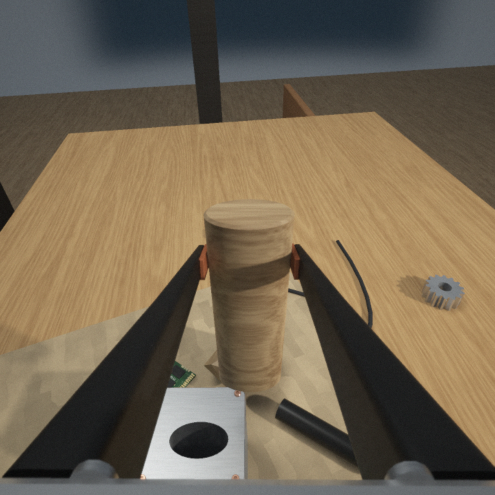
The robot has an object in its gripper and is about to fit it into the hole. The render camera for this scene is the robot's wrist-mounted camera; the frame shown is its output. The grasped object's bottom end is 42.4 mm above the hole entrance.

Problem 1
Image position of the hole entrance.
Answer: (198, 439)
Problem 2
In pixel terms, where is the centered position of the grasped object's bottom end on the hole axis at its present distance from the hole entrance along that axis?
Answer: (190, 405)
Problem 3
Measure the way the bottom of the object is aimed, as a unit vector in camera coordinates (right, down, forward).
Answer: [0.02, 0.78, 0.62]
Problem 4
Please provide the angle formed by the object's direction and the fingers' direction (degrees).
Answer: 68.5
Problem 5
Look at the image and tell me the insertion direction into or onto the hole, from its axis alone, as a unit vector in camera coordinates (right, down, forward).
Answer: [0.03, 0.78, 0.62]
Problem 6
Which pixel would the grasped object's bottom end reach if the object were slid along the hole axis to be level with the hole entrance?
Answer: (251, 412)
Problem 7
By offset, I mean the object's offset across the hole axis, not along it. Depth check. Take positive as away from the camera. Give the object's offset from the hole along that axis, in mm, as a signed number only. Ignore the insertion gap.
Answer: +11.7
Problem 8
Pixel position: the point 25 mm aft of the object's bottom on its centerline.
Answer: (249, 351)
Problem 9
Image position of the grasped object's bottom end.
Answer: (250, 376)
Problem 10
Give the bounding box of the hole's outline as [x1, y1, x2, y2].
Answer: [169, 421, 228, 458]
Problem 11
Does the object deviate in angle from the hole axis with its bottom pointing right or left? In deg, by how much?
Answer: 0.8° left
